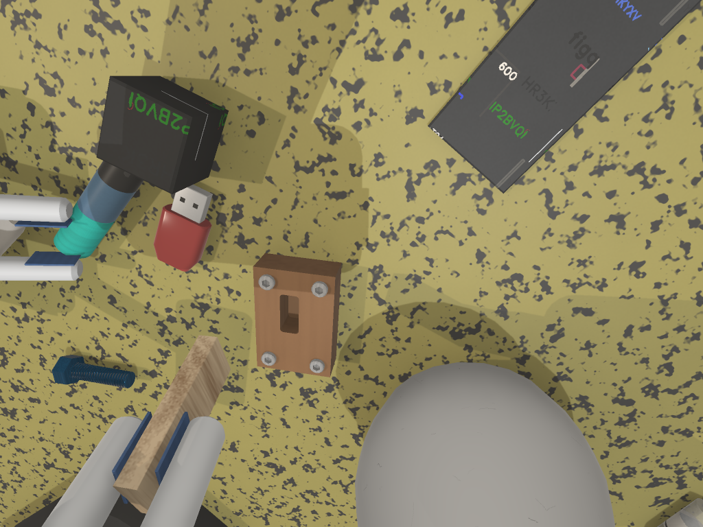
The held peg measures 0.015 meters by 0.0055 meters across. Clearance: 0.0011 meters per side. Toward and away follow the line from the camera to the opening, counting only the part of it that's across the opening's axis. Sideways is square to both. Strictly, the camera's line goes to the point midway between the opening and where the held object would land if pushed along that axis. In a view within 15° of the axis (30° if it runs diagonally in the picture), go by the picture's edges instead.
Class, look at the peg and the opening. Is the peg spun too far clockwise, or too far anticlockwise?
anticlockwise
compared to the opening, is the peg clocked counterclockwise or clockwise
counterclockwise
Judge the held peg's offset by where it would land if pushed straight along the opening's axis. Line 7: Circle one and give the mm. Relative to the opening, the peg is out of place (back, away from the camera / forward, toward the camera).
Forward, toward the camera, 8 mm
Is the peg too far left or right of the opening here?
left
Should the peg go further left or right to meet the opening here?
right
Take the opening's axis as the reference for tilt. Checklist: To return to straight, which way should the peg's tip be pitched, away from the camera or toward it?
The tip should be pitched 15° away from the camera.
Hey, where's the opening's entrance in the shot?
(289,314)
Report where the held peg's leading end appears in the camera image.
(215,353)
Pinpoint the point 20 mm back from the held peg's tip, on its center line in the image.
(181,419)
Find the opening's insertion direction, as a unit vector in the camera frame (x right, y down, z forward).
[0.14, -0.41, 0.90]
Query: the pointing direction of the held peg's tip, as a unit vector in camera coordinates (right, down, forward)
[0.16, -0.65, 0.74]
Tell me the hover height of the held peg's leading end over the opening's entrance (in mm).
45 mm
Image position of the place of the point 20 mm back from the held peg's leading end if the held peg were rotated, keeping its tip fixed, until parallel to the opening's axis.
(177,403)
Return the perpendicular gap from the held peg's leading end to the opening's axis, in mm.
16 mm
